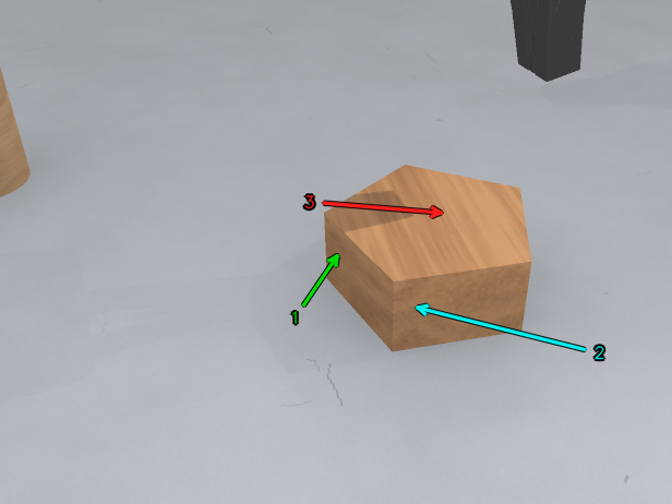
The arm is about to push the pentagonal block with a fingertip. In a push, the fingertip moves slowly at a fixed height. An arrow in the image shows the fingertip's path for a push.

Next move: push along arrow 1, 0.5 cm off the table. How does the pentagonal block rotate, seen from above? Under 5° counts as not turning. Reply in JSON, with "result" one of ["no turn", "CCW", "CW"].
{"result": "CW"}
